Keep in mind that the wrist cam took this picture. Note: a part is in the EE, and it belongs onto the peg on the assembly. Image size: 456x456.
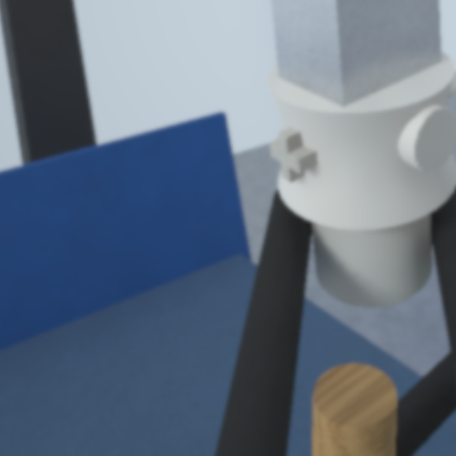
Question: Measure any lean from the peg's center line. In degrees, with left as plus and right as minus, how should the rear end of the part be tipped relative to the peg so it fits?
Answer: -4.8°

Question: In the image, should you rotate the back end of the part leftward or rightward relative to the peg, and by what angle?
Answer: Rightward, 4.8°

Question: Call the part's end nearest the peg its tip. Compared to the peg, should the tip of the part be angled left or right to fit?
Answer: Left.

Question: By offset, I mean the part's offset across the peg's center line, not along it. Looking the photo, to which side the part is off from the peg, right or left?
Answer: Right

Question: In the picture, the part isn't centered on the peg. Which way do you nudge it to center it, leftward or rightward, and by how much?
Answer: Leftward, 2.6 mm

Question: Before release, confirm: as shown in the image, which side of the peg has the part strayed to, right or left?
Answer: Right

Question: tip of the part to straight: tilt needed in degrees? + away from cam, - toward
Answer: -8.8°

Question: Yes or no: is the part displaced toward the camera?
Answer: No
